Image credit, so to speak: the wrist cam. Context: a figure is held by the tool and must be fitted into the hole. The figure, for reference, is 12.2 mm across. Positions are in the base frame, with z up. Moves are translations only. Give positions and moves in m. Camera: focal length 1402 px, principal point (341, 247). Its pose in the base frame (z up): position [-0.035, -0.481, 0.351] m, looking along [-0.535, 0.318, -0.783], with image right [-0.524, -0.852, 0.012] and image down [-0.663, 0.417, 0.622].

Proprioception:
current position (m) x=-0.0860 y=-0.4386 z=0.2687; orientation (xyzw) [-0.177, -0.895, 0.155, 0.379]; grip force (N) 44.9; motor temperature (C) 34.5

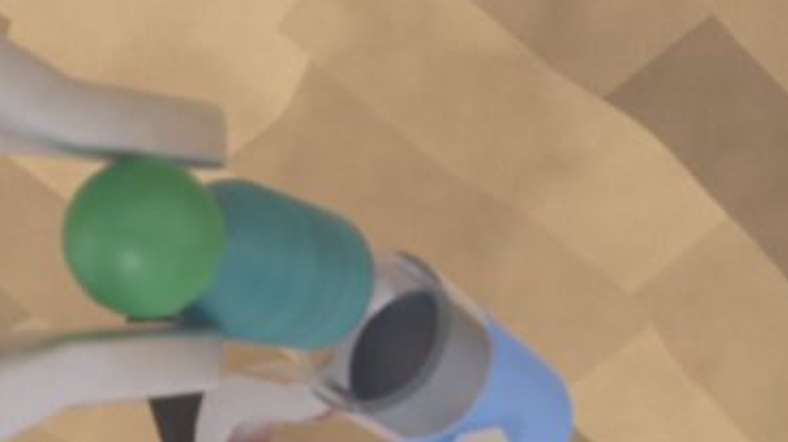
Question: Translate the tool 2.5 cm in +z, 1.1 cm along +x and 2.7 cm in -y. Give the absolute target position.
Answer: x=-0.0750 y=-0.4656 z=0.2937

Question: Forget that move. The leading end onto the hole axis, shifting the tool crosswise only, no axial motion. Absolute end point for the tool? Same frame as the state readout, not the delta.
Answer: x=-0.0866 y=-0.4389 z=0.2701
